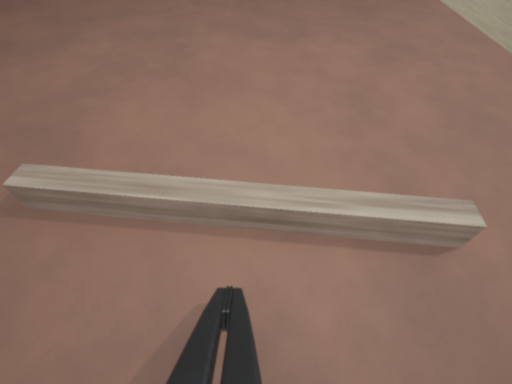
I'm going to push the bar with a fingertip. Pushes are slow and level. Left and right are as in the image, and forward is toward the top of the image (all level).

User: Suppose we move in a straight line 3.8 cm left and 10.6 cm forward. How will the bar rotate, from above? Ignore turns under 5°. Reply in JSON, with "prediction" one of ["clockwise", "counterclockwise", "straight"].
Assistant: {"prediction": "clockwise"}
